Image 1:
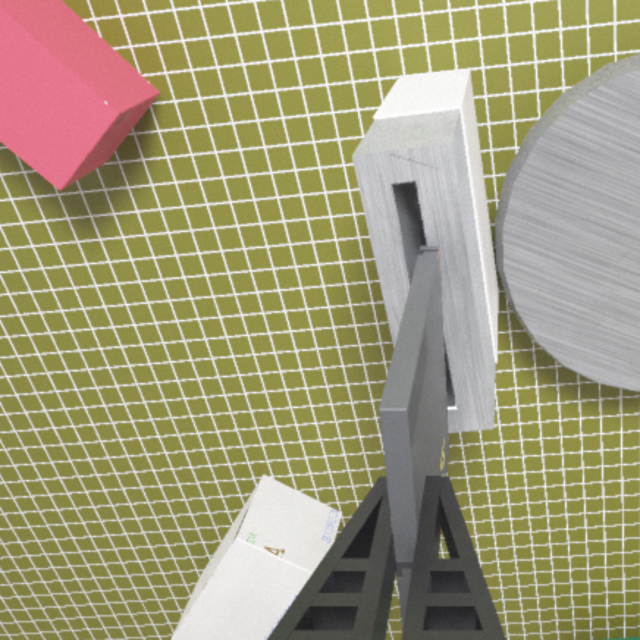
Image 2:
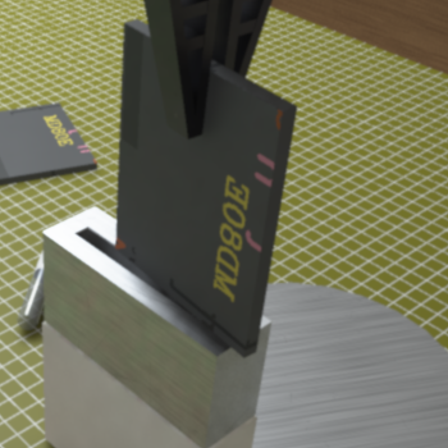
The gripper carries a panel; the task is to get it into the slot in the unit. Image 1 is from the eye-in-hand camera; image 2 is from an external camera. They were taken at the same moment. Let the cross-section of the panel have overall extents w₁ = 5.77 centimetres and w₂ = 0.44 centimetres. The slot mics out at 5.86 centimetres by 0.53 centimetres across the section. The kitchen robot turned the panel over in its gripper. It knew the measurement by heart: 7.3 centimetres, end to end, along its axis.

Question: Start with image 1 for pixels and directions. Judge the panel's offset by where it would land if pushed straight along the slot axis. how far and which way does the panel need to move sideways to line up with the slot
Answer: 5 mm left
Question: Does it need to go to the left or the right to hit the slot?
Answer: left
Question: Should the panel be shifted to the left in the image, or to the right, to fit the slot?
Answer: It should be shifted to the left.
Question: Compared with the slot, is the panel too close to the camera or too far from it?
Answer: Too far
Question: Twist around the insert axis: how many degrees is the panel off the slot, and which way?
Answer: 7°, clockwise
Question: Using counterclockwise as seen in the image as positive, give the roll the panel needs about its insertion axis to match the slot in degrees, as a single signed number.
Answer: 7
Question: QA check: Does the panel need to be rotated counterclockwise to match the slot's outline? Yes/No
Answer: Yes
